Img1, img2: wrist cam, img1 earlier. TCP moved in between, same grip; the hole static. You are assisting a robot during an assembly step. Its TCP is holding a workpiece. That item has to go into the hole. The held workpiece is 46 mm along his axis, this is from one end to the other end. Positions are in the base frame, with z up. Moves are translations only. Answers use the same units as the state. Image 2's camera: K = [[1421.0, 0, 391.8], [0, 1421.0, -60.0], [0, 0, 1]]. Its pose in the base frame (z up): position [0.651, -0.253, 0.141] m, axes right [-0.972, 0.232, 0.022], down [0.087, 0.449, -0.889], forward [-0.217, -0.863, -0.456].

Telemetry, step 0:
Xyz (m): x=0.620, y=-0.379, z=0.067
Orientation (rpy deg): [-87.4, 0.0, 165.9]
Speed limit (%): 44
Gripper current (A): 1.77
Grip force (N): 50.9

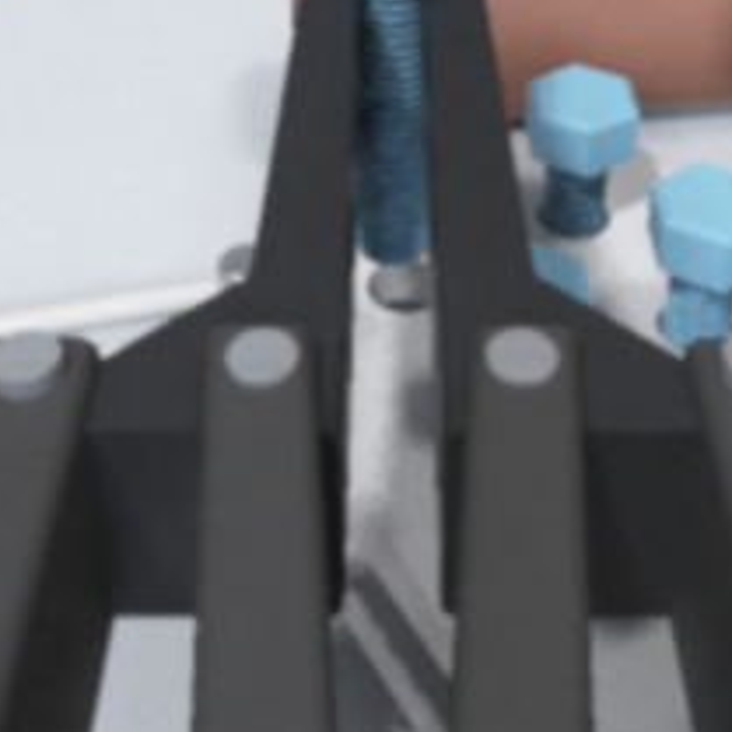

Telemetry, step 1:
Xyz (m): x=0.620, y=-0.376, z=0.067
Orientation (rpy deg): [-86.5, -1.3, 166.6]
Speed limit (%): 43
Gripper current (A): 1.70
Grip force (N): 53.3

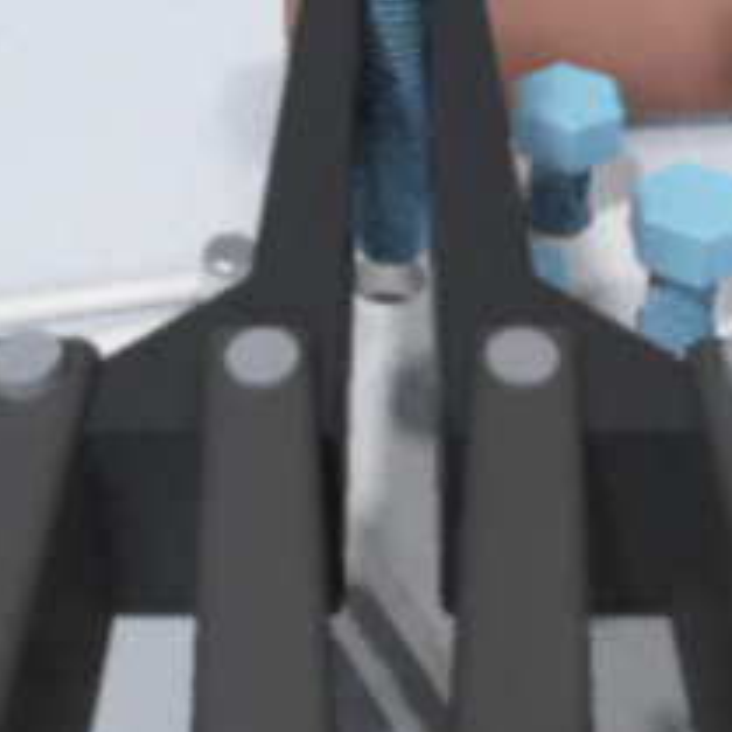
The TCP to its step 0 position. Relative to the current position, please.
x=0.000, y=-0.003, z=0.000
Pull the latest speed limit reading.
43%
